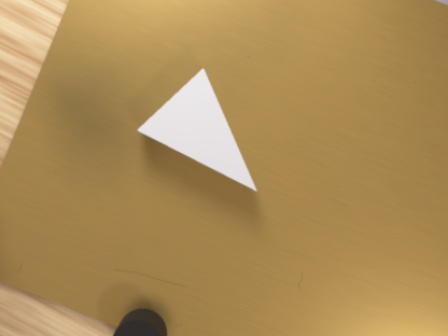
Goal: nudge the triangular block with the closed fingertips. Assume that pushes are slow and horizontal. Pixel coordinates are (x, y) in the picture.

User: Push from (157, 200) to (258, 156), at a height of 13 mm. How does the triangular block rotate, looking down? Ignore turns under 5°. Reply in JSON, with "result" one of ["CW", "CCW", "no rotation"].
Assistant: {"result": "CCW"}
